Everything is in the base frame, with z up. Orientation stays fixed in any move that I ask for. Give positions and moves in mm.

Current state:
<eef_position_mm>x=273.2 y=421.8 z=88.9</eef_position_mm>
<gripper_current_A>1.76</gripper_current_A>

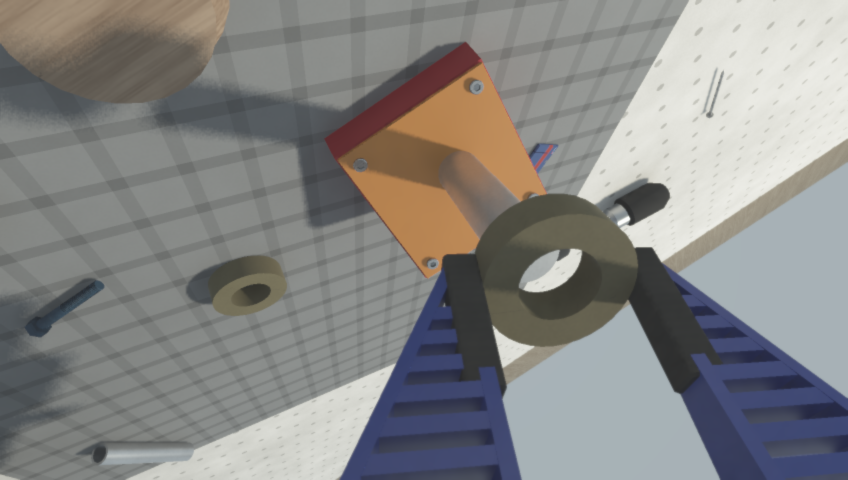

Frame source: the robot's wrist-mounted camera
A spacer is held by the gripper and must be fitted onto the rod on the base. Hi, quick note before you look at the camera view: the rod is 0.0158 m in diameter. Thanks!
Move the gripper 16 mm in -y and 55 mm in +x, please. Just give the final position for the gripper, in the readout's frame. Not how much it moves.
x=328.2 y=405.8 z=88.9
